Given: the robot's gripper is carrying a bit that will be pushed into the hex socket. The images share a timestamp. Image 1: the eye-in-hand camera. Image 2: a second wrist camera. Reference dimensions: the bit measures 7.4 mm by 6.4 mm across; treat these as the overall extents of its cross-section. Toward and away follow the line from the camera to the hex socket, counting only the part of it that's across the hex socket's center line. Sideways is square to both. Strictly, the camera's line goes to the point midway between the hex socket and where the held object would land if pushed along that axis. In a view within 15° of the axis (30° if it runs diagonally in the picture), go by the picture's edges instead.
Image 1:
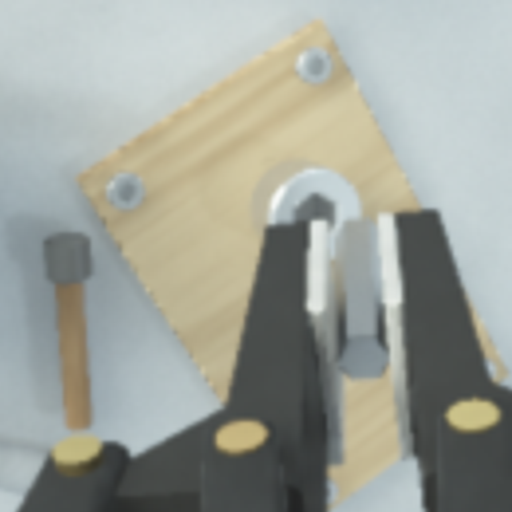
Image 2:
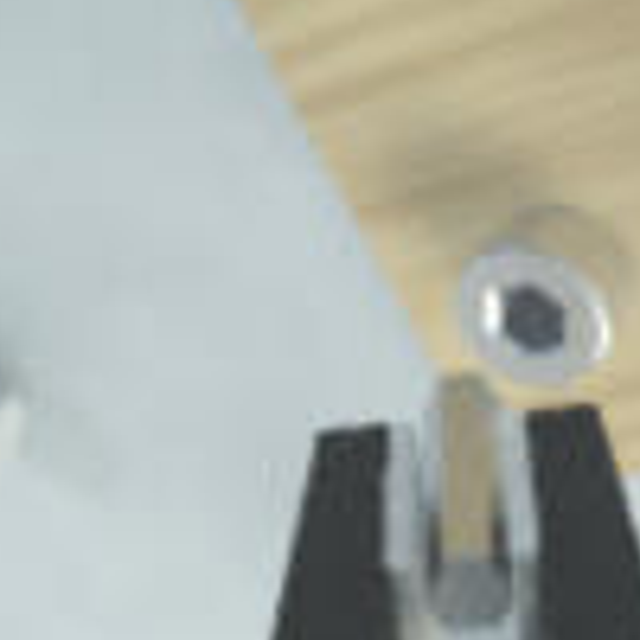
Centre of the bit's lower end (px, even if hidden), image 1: [358, 237]
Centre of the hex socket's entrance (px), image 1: [316, 218]
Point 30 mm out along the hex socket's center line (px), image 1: [400, 264]
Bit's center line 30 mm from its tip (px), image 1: [363, 337]
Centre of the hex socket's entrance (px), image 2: [527, 321]
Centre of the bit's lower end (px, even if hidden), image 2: [463, 403]
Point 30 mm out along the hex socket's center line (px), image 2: [401, 495]
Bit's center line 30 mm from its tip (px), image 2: [469, 560]
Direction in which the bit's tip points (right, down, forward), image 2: [-0.05, -0.43, 0.90]
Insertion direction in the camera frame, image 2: [0.35, -0.54, 0.76]
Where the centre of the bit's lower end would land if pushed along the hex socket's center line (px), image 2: [521, 322]
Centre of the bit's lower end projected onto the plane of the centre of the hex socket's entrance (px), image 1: [320, 215]
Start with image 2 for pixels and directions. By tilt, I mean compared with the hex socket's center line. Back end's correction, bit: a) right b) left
b
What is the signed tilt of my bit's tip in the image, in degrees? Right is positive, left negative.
-14°
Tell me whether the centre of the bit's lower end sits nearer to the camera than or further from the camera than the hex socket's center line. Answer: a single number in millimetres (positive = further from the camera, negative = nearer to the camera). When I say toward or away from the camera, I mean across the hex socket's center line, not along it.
0.5
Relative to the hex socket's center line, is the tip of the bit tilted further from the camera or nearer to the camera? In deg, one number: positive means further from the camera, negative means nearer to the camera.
21
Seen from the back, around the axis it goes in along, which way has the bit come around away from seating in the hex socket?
Clockwise
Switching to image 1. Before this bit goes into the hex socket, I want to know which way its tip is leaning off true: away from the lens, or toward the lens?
Away from the lens
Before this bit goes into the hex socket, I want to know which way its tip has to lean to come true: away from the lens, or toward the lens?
Toward the lens
